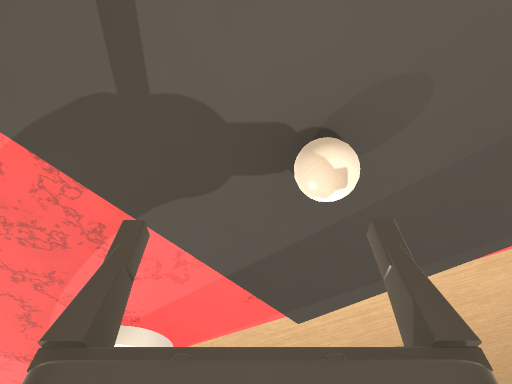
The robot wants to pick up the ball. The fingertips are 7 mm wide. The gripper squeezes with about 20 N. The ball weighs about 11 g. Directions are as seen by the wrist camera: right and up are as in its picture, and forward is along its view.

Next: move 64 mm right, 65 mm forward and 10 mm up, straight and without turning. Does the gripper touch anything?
No

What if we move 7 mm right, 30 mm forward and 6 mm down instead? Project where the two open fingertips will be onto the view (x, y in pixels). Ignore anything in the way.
(185, 234) and (360, 233)

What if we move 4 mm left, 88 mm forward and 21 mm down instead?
(188, 243) and (312, 243)
